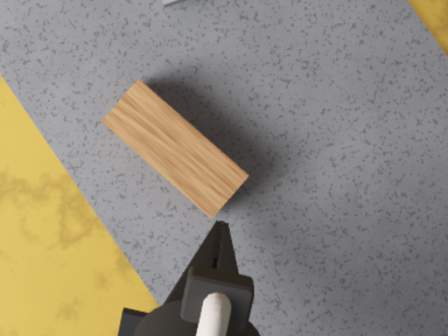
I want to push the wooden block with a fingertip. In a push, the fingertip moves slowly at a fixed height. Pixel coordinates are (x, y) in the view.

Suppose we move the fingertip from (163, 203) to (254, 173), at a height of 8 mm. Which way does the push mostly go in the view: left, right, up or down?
right

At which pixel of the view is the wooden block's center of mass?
(175, 147)

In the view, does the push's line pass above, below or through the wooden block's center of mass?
Below it

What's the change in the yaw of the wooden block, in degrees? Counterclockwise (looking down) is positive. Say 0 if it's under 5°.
35
